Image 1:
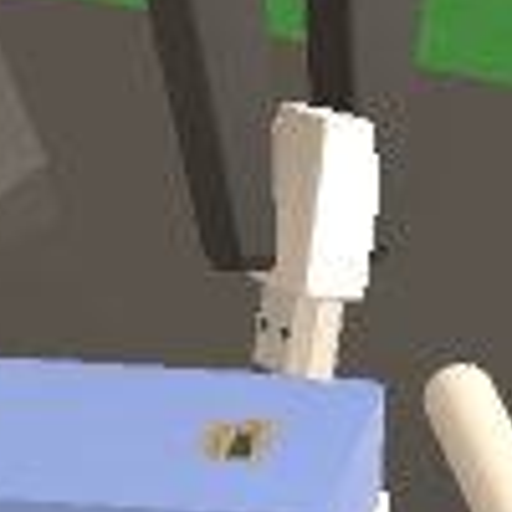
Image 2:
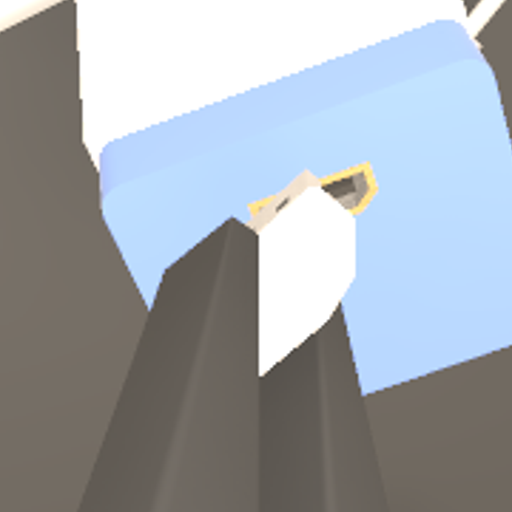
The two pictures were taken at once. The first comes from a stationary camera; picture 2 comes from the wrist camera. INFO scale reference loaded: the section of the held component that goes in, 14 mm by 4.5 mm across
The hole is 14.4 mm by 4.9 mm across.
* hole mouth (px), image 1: (237, 438)
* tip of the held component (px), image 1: (288, 371)
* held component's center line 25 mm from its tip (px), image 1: (321, 139)
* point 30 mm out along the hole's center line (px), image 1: (244, 162)
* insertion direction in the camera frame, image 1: [-0.03, 0.99, 0.16]
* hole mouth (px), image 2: (315, 204)
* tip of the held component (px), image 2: (280, 214)
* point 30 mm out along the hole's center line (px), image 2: (360, 341)
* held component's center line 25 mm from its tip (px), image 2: (270, 326)
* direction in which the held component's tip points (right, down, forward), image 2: [0.07, -0.56, 0.82]
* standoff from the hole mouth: 0.6 cm
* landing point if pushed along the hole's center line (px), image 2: (273, 187)
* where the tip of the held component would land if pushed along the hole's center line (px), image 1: (286, 430)
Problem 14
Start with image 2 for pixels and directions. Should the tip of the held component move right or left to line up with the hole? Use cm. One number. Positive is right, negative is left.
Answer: +0.5
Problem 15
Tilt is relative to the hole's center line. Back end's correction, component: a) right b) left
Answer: a
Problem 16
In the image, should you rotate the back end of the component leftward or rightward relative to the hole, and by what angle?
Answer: Rightward, 10°
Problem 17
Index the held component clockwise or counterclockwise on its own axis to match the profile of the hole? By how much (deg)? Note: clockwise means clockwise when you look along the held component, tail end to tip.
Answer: clockwise, 29°
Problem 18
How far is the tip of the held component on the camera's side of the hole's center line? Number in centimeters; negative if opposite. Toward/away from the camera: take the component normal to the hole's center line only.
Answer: +0.4
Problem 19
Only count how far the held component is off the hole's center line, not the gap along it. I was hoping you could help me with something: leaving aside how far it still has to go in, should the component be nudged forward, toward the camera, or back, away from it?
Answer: back
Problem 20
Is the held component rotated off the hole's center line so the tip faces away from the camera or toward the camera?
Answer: away
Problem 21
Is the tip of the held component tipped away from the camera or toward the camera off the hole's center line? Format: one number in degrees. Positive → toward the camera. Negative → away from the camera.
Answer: -5
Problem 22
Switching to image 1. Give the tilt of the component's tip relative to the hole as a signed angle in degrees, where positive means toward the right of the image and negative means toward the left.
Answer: -7°
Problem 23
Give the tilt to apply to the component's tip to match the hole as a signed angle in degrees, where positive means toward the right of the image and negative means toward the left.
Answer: +7°
